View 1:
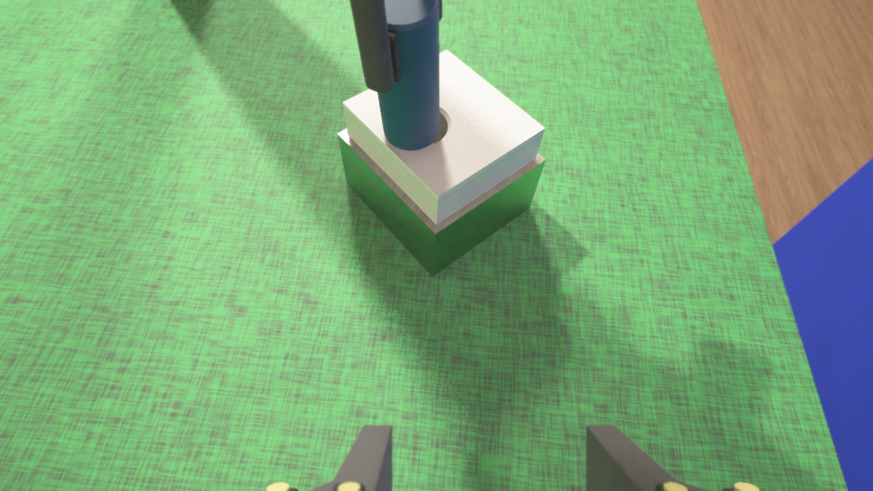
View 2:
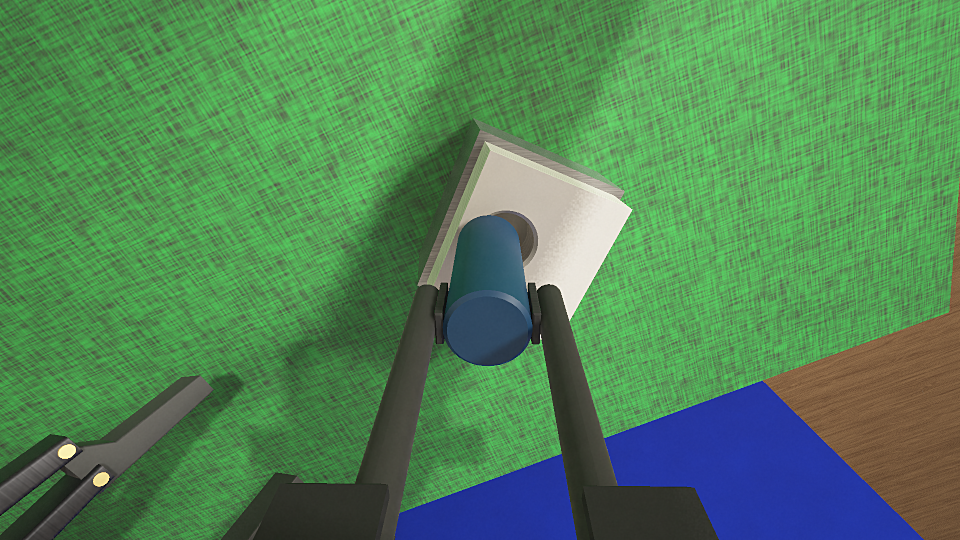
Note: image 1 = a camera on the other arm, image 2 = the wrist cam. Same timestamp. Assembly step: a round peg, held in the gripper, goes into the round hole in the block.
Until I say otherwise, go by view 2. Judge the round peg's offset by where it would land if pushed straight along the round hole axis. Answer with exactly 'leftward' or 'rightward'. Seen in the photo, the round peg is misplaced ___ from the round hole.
leftward

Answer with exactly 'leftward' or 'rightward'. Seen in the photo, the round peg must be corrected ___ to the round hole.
rightward

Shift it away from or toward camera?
Away

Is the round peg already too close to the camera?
Yes

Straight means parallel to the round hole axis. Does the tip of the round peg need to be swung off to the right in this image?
No.

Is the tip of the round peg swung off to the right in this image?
Yes.

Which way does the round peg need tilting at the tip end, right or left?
Left
